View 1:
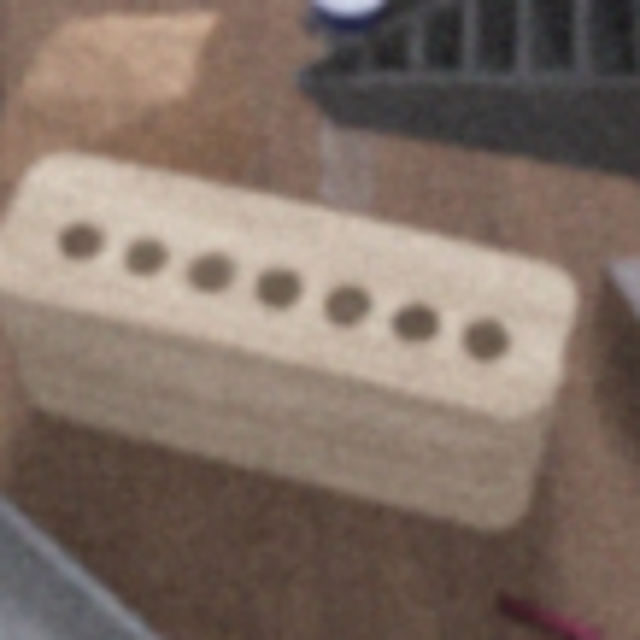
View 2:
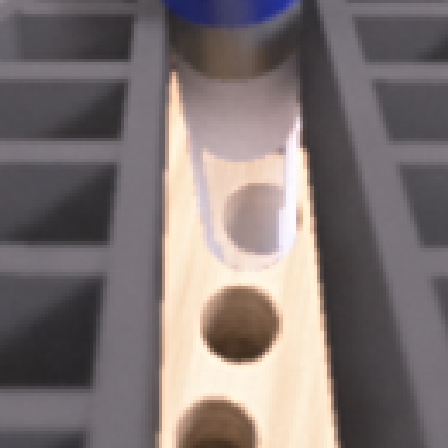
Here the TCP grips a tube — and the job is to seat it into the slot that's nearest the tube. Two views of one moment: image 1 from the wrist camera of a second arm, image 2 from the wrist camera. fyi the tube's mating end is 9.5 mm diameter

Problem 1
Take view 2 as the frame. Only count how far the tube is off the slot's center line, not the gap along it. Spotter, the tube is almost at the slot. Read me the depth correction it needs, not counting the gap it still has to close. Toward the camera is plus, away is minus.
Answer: -0.9 mm

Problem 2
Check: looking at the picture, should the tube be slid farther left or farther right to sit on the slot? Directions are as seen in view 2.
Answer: Farther left

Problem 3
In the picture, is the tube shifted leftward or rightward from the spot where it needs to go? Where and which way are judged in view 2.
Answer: It's shifted rightward.
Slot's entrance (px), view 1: (347, 305)
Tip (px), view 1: (351, 192)
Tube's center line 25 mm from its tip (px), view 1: (350, 109)
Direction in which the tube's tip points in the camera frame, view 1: [0.01, 0.43, 0.90]
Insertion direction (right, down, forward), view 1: [0.00, 0.46, 0.89]
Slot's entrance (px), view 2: (239, 323)
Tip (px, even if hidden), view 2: (248, 228)
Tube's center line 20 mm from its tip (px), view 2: (243, 147)
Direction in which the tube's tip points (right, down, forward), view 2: [0.08, 0.51, 0.86]
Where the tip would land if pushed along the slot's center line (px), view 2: (244, 330)
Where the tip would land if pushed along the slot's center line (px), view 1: (352, 302)

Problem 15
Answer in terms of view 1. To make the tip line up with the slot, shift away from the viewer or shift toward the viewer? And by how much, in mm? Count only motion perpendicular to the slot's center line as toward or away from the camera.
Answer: Toward, 0.5 mm

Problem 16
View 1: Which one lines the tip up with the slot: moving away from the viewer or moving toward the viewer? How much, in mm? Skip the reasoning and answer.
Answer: Toward, 0.5 mm
